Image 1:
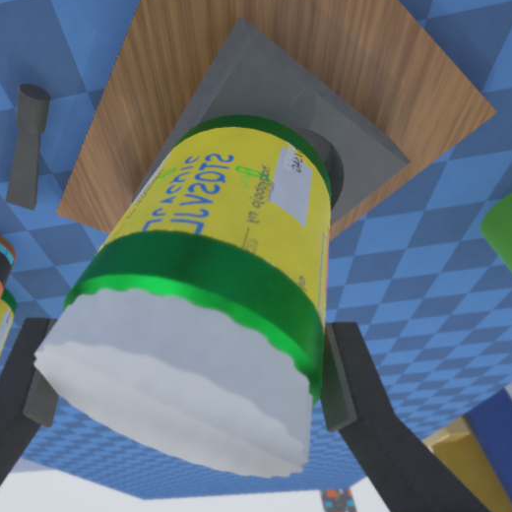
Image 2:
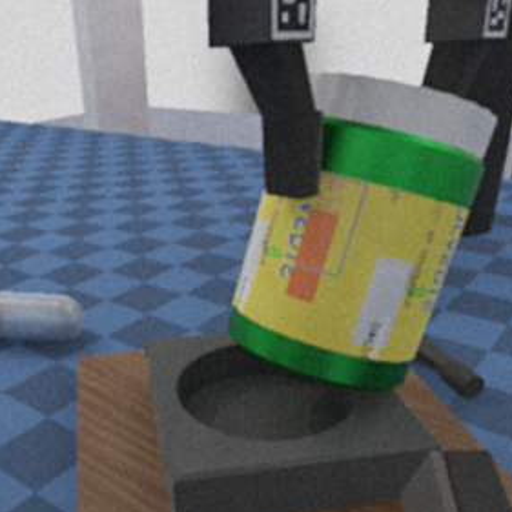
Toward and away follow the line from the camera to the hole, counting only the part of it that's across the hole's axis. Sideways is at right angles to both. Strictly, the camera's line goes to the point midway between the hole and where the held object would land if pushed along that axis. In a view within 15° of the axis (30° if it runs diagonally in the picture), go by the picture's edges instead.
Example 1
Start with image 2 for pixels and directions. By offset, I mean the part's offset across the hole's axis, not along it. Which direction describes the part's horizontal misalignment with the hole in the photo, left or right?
Right
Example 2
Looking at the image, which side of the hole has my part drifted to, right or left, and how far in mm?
Right, 16.3 mm
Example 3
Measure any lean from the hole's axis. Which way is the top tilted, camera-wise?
Away from the camera.
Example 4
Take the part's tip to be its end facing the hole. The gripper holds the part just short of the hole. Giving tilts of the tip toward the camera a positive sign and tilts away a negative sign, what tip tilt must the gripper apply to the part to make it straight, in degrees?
-15°
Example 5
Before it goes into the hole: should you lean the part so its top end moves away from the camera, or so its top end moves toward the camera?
toward
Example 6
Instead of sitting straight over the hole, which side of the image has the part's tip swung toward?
Left
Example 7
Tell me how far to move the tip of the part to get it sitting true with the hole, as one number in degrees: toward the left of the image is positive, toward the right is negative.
-14°
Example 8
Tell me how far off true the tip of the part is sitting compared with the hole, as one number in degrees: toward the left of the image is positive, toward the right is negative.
14°
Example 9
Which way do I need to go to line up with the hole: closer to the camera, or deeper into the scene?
Closer to the camera.
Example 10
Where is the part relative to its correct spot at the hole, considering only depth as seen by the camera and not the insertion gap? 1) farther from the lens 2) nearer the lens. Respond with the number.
1
